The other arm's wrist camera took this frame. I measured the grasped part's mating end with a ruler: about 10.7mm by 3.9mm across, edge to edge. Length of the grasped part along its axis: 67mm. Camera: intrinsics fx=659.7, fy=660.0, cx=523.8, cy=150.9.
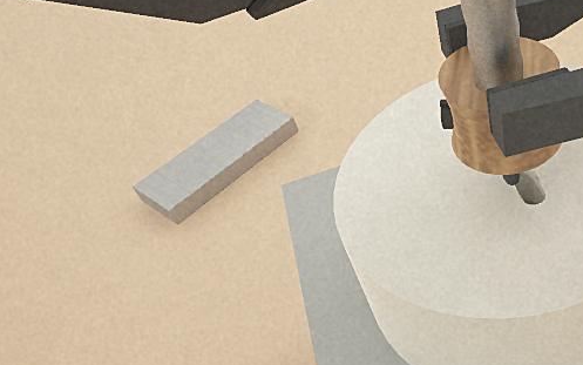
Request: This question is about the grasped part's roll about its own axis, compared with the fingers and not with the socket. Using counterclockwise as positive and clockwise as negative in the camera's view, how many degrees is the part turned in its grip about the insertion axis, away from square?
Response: -23°
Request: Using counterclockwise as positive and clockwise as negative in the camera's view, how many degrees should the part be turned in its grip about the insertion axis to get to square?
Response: +23°
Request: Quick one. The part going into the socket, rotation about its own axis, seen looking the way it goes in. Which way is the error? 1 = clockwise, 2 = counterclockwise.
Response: 1
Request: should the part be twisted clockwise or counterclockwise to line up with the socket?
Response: counterclockwise
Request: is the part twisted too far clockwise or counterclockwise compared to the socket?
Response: clockwise
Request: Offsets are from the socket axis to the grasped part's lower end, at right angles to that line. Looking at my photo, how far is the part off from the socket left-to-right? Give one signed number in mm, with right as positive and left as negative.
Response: -3 mm
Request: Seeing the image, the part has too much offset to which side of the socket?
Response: The left
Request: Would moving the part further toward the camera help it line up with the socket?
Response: Yes
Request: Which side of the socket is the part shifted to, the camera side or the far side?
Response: The far side, 2 mm.
